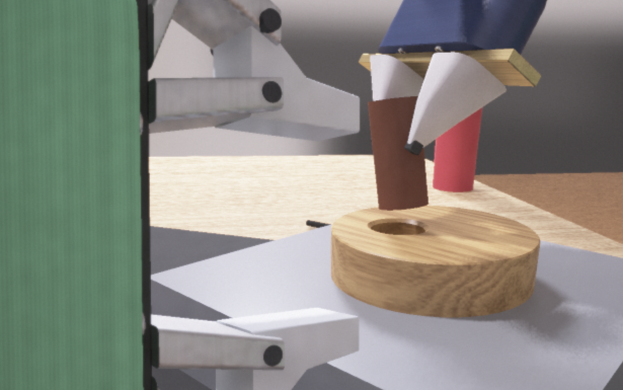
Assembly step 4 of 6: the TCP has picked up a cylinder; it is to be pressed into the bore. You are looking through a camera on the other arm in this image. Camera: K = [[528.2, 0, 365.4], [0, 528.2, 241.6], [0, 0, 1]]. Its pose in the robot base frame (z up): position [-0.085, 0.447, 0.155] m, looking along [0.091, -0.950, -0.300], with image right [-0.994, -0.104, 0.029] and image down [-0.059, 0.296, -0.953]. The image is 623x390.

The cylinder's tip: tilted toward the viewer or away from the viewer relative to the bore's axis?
Toward
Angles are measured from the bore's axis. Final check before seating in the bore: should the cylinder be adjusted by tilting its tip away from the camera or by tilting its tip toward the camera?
It should be adjusted by tilting its tip 5° away from the camera.
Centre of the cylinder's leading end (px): (403, 206)
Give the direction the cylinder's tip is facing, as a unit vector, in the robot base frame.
[-0.15, 0.09, -0.99]
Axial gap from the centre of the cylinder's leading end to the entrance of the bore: 12.4 mm
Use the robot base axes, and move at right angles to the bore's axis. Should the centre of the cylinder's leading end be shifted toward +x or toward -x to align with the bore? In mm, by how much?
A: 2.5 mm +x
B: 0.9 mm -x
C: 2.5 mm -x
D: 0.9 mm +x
A
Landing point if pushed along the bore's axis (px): (402, 227)
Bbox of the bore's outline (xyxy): [370, 219, 425, 234]
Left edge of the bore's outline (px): (370, 224)
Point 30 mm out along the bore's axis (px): (400, 173)
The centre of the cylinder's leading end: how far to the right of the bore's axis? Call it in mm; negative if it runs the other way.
2.4
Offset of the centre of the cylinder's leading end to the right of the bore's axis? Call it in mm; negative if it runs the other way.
2.4
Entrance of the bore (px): (398, 226)
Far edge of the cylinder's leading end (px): (404, 202)
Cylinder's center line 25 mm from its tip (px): (399, 160)
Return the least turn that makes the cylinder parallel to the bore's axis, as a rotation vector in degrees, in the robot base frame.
[-5, -8, 0]
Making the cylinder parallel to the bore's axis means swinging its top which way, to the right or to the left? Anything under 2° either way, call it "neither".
Right
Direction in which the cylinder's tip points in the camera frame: [0.11, 0.97, 0.20]
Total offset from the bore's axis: 3.2 mm
